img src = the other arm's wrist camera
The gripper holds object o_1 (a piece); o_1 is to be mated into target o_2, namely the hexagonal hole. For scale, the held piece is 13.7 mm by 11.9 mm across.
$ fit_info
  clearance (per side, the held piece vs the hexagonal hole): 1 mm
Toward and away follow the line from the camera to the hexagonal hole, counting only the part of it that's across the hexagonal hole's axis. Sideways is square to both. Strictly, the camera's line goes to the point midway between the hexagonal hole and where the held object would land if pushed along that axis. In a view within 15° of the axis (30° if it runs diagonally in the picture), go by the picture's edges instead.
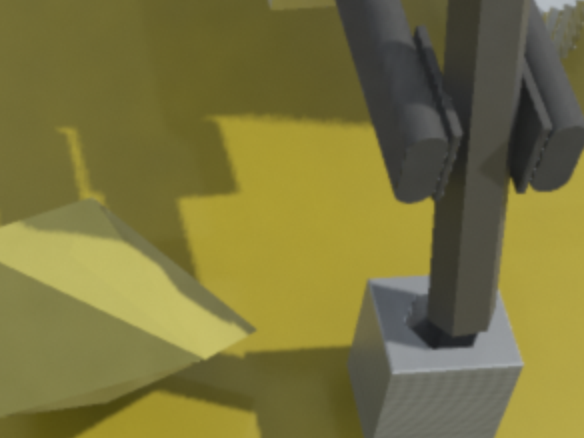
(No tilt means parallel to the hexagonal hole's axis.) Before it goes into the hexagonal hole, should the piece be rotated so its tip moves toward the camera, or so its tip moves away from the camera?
It should be rotated so its tip moves away from the camera.

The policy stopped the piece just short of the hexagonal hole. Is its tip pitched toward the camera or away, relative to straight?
Its tip is pitched toward the camera.

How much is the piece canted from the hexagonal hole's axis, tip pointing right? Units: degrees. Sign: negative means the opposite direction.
9

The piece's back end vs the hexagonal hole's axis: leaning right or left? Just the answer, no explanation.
Left

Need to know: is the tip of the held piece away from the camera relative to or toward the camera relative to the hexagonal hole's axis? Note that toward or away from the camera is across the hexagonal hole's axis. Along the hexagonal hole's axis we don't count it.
Toward

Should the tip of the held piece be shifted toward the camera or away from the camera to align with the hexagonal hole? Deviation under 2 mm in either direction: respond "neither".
neither
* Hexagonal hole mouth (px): (444, 319)
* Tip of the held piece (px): (461, 312)
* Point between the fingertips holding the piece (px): (490, 165)
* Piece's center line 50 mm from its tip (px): (479, 103)
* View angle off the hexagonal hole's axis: 40°
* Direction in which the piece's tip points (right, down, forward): [0.10, 0.72, 0.69]
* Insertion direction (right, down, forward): [-0.02, 0.63, 0.78]
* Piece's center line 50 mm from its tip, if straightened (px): (522, 128)
